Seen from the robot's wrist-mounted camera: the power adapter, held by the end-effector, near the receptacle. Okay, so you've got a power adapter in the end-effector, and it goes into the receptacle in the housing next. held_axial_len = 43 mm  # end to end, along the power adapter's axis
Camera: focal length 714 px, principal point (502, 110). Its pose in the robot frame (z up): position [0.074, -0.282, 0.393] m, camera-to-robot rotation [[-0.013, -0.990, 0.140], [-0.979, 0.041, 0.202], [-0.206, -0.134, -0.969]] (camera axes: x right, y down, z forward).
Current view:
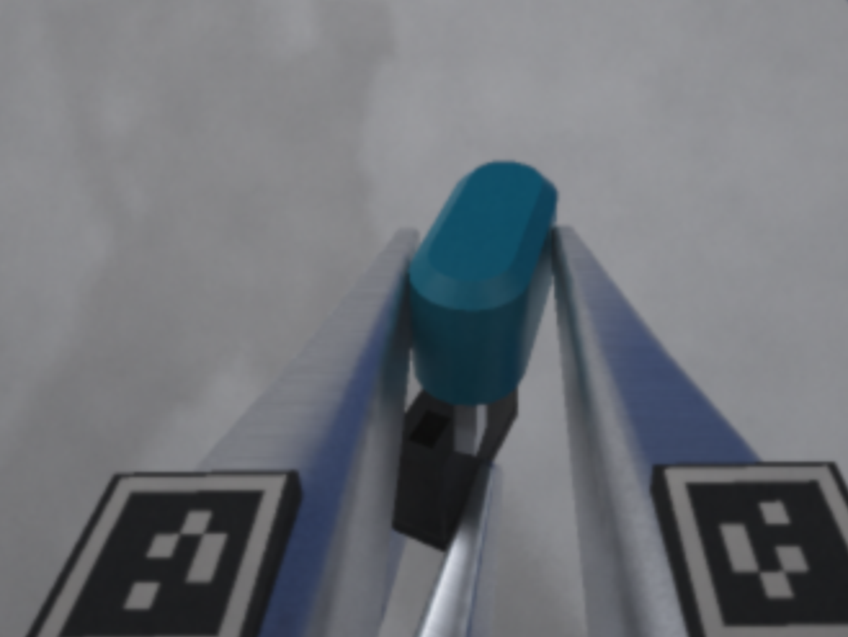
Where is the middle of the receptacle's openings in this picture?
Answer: (456, 387)

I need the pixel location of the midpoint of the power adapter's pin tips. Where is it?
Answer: (486, 394)

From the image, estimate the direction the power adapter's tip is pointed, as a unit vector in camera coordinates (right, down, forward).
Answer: [-0.03, 0.90, 0.44]

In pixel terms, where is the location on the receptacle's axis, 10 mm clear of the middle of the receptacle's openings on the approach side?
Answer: (454, 350)

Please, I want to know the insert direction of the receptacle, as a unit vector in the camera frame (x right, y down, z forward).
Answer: [0.01, 0.90, 0.43]

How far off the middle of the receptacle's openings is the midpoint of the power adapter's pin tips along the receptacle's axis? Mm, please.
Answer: 2 mm

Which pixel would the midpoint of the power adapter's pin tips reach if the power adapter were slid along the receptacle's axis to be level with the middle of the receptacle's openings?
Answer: (486, 403)

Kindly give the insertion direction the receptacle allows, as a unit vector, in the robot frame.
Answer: [-0.84, 0.11, -0.54]

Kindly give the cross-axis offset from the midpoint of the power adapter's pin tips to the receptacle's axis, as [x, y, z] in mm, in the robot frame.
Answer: [2.2, 6.8, -2.0]

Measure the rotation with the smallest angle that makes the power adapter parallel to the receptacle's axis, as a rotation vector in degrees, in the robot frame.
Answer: [-1, 0, 2]

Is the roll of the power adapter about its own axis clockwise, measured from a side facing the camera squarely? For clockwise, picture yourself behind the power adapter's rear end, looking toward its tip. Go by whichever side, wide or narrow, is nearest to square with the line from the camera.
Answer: Yes

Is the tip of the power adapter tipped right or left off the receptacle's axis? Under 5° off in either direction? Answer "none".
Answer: none

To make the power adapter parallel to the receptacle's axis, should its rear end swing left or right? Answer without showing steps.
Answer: Left

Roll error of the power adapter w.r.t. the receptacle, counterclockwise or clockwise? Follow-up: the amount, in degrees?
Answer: Counterclockwise, 10°

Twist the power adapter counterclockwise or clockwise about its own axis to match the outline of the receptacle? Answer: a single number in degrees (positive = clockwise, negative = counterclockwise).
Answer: 10

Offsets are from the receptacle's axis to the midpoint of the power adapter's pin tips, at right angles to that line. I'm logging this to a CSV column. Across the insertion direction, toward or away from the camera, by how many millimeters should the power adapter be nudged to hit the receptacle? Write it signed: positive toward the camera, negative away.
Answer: -4

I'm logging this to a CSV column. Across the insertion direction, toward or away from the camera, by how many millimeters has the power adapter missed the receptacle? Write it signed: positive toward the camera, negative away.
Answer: 4

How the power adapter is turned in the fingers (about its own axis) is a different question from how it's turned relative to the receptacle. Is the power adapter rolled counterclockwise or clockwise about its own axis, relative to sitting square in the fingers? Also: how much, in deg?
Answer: Clockwise, 15°
